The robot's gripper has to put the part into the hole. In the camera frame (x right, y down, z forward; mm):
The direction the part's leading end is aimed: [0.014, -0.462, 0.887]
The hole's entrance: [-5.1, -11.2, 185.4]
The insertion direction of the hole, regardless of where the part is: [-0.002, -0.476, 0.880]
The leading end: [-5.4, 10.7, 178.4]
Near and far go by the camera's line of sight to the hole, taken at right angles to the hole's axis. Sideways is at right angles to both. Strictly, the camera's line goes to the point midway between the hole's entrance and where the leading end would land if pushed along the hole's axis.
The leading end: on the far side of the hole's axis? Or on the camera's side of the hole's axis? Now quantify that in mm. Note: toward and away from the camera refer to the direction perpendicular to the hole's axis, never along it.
far side, 15.9 mm

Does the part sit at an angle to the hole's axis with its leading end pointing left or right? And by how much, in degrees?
right, 1°

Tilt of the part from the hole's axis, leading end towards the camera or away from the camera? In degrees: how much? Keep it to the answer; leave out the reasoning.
away, 1°
